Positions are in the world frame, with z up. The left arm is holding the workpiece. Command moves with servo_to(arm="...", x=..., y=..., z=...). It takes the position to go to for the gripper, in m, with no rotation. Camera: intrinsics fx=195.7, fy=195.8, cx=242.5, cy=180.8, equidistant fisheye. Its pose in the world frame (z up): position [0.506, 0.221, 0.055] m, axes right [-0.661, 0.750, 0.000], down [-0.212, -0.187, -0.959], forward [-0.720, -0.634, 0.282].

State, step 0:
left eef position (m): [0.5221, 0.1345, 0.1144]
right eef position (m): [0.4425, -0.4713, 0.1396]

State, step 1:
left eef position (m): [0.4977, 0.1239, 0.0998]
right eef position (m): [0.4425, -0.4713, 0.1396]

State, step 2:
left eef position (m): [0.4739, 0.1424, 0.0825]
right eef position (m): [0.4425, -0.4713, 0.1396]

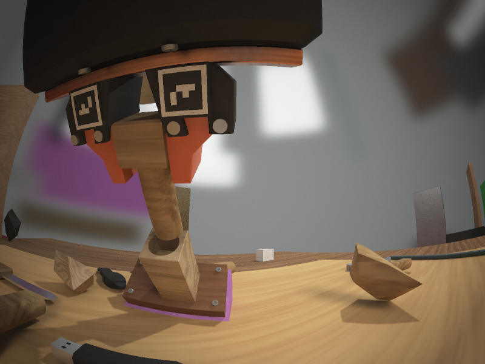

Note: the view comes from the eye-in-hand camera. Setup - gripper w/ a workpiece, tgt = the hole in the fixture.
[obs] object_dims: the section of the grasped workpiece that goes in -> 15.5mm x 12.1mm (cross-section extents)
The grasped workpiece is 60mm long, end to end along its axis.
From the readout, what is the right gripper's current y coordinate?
-0.4713

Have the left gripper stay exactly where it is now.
servo_to(arm="left", x=0.4739, y=0.1424, z=0.0825)

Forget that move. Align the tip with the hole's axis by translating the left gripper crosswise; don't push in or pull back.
servo_to(arm="left", x=0.4788, y=0.1457, z=0.0765)
